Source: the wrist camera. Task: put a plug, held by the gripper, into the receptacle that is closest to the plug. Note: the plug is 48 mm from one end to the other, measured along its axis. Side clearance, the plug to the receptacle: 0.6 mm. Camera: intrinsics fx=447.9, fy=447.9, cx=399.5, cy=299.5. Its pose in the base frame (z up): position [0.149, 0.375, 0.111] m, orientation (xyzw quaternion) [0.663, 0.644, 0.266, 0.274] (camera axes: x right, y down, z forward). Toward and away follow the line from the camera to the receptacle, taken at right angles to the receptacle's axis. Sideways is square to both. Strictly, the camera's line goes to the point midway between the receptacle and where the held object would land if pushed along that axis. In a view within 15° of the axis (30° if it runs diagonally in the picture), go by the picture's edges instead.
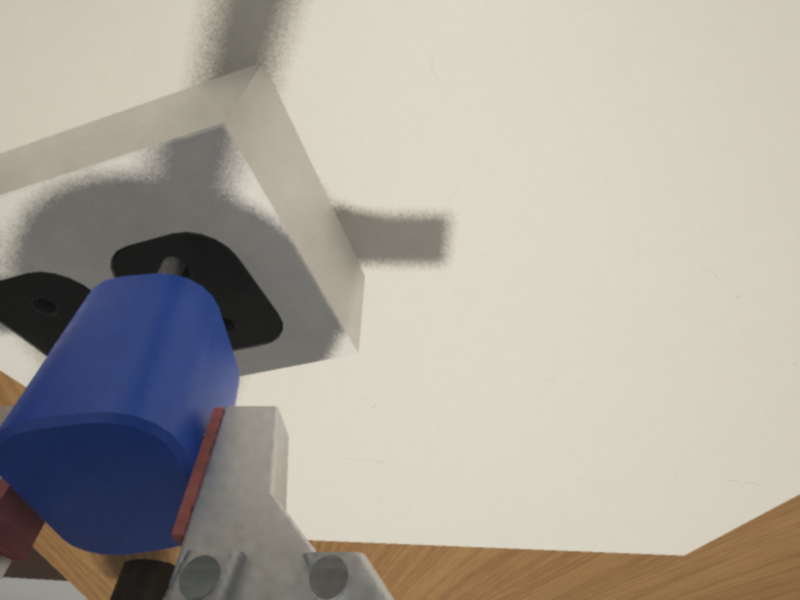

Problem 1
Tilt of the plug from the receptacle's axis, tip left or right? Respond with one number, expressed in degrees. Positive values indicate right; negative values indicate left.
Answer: -3.3
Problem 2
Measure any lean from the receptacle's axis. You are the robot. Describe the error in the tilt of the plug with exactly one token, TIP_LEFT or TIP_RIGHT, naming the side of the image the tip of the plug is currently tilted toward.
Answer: TIP_LEFT
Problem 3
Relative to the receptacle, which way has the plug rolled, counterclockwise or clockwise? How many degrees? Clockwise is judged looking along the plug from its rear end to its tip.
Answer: clockwise, 16.7°
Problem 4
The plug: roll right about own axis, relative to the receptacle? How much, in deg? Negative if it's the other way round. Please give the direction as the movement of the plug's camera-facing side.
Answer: 16.7
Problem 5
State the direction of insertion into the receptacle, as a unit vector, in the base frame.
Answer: [0.00, 0.00, -1.00]
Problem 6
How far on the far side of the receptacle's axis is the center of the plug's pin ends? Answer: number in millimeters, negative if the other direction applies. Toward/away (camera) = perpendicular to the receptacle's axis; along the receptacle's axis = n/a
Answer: -5.1
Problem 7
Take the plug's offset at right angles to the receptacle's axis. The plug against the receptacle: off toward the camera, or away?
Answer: toward the camera
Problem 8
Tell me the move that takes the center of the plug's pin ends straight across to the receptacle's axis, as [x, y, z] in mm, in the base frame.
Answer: [6.0, -0.3, 0.0]
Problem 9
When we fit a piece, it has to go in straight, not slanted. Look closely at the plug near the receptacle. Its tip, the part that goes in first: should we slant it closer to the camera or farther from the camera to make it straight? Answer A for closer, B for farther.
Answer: A
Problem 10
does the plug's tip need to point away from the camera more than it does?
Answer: no
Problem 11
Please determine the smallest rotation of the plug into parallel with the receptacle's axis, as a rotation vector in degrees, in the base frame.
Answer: [9, 8, 0]
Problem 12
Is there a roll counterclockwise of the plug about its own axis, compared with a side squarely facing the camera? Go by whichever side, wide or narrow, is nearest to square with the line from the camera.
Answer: yes
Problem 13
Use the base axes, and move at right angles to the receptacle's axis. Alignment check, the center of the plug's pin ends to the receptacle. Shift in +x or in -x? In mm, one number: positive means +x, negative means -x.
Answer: 6.0
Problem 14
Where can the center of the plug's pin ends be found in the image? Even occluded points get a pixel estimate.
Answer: (187, 299)
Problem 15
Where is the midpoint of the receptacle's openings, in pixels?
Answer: (202, 300)
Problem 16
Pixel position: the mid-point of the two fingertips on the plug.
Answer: (149, 422)
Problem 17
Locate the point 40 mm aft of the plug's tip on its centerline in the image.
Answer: (131, 449)
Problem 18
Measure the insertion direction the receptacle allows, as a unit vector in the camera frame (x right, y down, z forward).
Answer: [0.00, -0.71, 0.71]
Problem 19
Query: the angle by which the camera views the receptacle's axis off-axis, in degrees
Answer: 49.7°
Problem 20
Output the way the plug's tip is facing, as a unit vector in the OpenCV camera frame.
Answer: [-0.16, -0.59, 0.79]
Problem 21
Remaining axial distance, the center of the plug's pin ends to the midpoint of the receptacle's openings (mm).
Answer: 5.5 mm
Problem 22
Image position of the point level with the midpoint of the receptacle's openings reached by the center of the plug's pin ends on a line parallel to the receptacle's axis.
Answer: (195, 282)
